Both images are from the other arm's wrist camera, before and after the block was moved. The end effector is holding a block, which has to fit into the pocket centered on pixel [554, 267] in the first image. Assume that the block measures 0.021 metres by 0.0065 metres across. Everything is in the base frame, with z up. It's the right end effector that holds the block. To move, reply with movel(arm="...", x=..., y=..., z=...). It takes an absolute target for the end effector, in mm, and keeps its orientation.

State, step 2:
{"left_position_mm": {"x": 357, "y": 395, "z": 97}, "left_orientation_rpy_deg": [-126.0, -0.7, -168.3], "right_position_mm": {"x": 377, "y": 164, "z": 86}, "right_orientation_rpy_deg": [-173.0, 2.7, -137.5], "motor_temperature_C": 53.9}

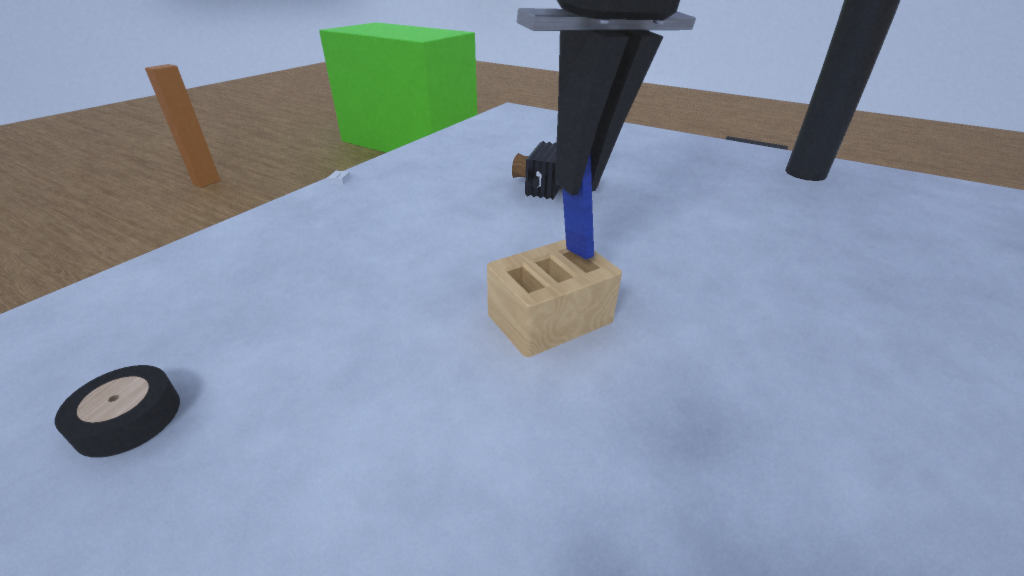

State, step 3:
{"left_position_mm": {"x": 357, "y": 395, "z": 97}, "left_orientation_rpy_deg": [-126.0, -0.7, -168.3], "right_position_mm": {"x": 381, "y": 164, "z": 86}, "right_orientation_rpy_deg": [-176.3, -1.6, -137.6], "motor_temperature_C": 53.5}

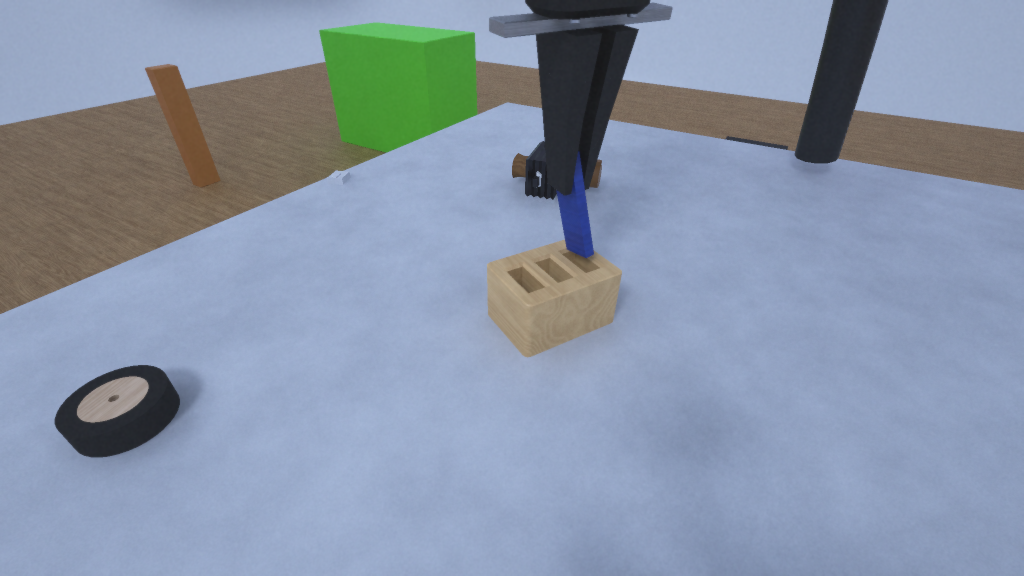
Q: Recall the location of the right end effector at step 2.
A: {"x": 377, "y": 164, "z": 86}
